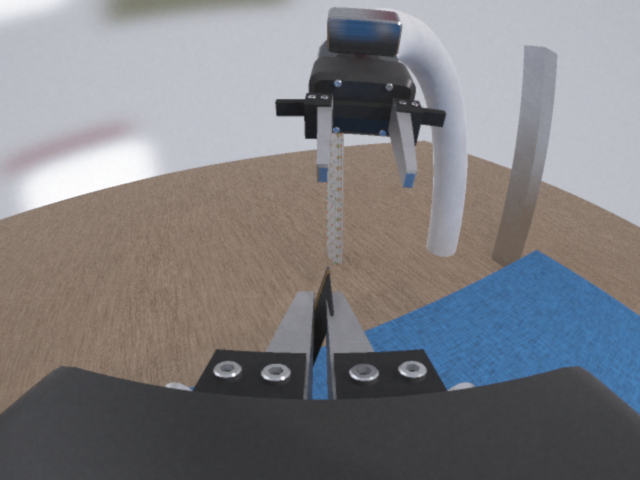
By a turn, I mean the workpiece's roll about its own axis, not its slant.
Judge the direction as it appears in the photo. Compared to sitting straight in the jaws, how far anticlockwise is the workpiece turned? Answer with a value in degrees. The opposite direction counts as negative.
-18

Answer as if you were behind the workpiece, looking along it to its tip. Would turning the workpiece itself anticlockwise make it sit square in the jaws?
Yes

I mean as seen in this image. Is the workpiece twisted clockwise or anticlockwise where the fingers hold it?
Clockwise
